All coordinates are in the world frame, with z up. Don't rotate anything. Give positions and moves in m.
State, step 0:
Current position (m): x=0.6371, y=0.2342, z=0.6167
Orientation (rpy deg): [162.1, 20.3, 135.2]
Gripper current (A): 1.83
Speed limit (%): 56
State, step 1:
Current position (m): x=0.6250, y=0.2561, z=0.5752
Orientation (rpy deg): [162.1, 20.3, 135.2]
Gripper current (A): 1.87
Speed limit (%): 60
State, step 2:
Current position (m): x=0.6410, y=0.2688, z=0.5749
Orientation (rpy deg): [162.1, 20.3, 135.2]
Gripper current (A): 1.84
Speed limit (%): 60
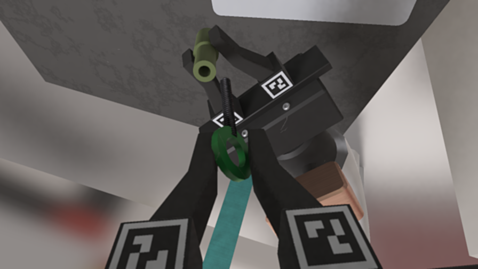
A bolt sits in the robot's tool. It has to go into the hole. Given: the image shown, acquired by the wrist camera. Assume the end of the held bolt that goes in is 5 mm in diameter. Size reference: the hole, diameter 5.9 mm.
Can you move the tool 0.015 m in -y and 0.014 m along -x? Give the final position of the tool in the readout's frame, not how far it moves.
x=0.6270, y=0.2538, z=0.5749

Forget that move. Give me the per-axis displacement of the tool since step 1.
x=0.0160, y=0.0127, z=-0.0003
